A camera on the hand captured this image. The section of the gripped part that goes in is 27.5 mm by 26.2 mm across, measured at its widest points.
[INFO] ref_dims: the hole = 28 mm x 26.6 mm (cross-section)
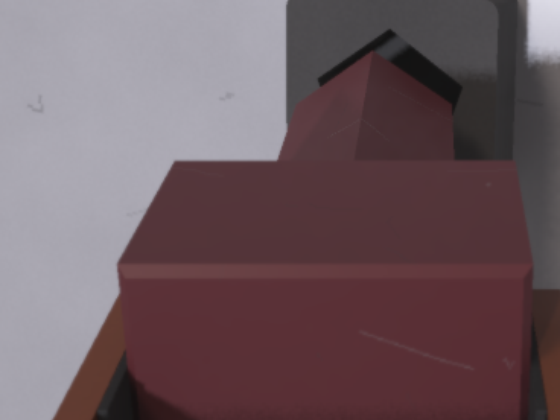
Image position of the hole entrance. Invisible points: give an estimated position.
[388, 106]

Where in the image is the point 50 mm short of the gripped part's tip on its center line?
[355, 262]

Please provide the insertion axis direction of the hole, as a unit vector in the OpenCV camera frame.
[0.21, -0.16, 0.96]

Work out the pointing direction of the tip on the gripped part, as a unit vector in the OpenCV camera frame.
[0.00, -0.33, 0.94]

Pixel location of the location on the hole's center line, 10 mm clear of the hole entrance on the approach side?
[374, 117]

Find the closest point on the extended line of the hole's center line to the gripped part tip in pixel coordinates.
[374, 117]

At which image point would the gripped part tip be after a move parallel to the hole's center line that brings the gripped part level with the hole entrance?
[388, 115]

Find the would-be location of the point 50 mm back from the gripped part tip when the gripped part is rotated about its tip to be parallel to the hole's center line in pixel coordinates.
[277, 201]

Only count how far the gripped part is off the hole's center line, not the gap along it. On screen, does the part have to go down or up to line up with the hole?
Up

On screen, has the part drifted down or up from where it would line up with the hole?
Down

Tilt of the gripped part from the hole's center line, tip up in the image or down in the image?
Up

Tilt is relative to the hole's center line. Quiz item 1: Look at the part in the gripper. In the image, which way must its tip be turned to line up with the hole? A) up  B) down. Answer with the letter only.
B

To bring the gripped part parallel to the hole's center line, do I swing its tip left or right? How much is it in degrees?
Right, 12°
